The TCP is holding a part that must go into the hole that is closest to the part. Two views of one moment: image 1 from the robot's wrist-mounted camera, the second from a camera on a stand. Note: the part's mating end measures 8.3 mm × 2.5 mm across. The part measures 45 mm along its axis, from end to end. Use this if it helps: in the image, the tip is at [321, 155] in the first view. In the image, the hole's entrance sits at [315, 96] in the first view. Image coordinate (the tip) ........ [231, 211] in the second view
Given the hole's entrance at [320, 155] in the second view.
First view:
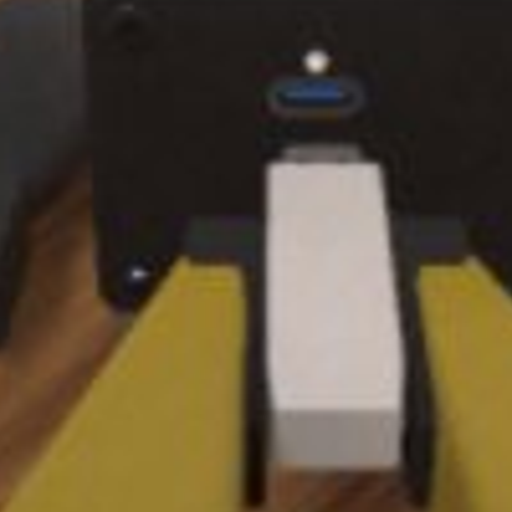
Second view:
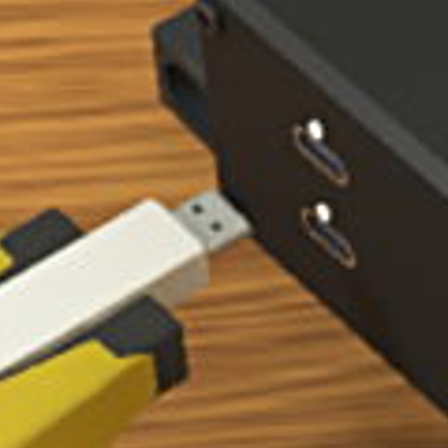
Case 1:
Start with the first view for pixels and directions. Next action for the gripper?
It's lined up and straight, so guide it straight in.
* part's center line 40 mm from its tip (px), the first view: [335, 401]
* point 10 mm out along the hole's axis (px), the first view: [318, 140]
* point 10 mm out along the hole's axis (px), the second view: [251, 197]
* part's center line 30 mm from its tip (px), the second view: [13, 340]
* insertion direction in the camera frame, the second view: [0.75, -0.44, 0.49]
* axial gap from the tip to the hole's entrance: 13.0 mm
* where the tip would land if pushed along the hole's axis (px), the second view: [321, 157]
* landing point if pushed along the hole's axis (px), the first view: [316, 97]
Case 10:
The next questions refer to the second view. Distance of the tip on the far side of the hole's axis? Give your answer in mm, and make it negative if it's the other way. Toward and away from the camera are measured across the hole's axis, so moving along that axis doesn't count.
0.0
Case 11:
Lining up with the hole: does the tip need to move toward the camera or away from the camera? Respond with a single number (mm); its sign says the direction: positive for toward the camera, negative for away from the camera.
0.0
